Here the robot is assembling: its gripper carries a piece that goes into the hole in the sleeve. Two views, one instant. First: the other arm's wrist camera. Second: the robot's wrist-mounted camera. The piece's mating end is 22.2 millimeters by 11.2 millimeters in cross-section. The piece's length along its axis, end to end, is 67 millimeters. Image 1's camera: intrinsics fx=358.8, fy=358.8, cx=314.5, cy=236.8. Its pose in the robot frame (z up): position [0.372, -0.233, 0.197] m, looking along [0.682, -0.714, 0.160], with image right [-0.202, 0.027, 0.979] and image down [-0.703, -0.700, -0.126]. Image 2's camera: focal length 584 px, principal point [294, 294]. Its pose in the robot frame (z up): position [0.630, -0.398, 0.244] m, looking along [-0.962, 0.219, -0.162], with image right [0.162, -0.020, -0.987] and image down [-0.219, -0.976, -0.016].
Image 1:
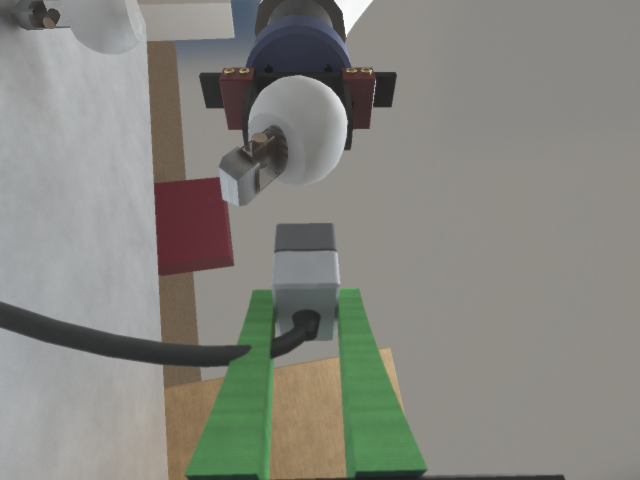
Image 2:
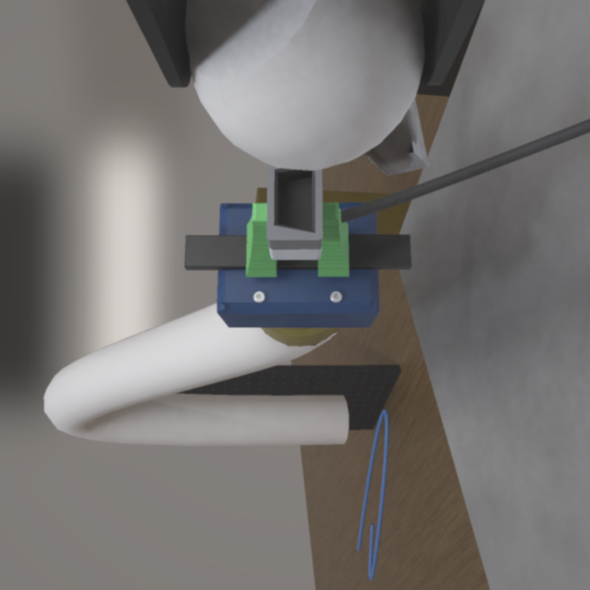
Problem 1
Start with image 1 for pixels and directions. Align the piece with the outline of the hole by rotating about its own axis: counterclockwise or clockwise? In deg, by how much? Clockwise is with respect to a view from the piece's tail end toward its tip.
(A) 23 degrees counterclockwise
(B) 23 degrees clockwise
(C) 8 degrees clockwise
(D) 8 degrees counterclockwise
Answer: C
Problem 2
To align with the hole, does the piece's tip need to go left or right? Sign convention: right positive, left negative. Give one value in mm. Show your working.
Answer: Tip at [229, 189], hole at [306, 255]
Gap along the axis ≈ 36.4 mm
Pushed straight in, it lands at [213, 256]
Its miss has a component of 92.0 px left
Scale that way ≈ 3.01 px/mm
Offset = 92.0 / 3.01 = 30.6 mm
Answer: 30.6
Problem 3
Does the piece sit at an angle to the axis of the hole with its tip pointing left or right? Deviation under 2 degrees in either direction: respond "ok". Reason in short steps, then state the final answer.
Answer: Tip at [229, 189]
50 mm back along its center line: [298, 132]
If it were straight, that would be at [243, 127]
The difference has a component of 55.6 px right
At about 2.05 px/mm, that's 55.6 / 2.05 = 27.1 mm
Its tail end leans asin(27.1 / 50) = 33° that way, so its tip points left
Answer: Left
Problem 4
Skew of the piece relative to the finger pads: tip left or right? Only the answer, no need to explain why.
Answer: Left
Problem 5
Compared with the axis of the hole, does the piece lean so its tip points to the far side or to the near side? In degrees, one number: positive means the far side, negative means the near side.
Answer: 9
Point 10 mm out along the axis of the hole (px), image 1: [305, 234]
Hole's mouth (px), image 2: [294, 197]
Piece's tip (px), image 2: [407, 144]
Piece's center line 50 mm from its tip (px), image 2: [303, 40]
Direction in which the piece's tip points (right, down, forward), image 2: [0.57, 0.21, 0.79]
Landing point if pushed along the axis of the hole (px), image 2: [388, 196]
